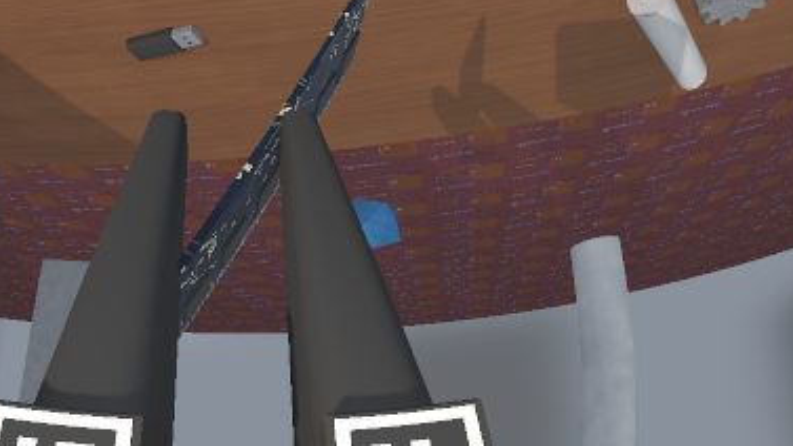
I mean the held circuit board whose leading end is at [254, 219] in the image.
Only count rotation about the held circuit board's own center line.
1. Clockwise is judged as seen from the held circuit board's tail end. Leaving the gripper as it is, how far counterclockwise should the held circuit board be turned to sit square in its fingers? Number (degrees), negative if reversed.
30
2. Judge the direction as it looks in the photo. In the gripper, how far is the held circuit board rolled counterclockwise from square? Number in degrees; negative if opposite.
-30
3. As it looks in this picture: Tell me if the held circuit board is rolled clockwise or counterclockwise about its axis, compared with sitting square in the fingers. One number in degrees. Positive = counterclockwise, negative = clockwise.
-30
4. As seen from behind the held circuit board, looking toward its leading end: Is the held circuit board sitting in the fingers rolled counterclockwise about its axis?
No
